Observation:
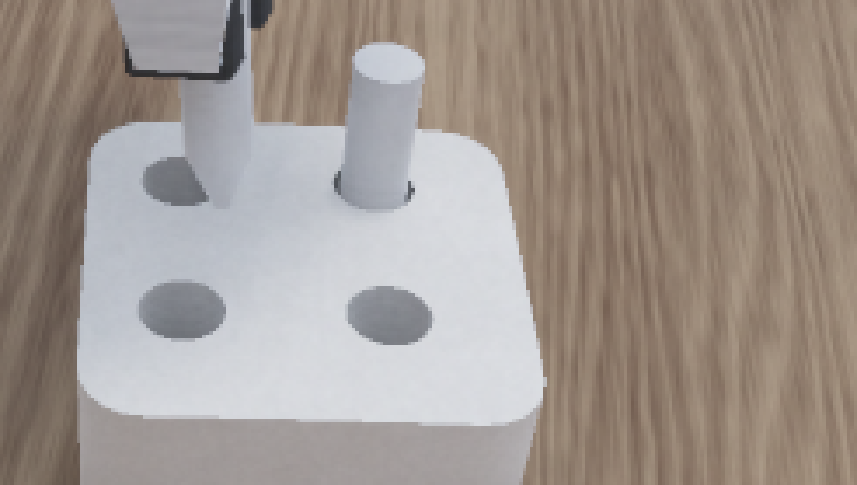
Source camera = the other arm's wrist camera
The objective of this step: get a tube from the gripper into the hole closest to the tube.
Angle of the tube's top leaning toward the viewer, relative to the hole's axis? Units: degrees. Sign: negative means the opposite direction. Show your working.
If it were straight, the tube would be seen about 51° from end-on
It's seen about 62° from end-on
Its top leans 62 - 51 = 11° away from the viewer, so its tip points toward the viewer
Answer: -11
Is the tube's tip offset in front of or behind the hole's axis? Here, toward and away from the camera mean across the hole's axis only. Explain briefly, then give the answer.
Tip at (221, 206), hole at (182, 180)
Gap along the axis ≈ 1.5 mm
Pushed straight in, it lands at (221, 215)
Its miss has a component of 33.1 px toward the viewer
Scale that way ≈ 4.83 px/mm
Offset = 33.1 / 4.83 = 6.9 mm
Answer: In front
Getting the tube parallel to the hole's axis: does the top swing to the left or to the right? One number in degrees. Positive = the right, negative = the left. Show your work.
Tip at (221, 206)
10 mm back along its center line: (218, 135)
If it were straight, that would be at (224, 143)
The difference has a component of 6.6 px to the left
At about 8.14 px/mm, that's 6.6 / 8.14 = 0.8 mm
Its top leans asin(0.8 / 10) = 5° that way, so its tip points to the right
Answer: +5
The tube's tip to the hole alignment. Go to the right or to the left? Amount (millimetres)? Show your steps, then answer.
Tip at (221, 206), hole at (182, 180)
Gap along the axis ≈ 1.5 mm
Pushed straight in, it lands at (221, 215)
Its miss has a component of 40.4 px to the right
Scale that way ≈ 7.78 px/mm
Offset = 40.4 / 7.78 = 5.2 mm
Answer: 5.2 mm left
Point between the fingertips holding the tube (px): (202, 41)
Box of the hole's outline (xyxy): [141, 156, 222, 206]
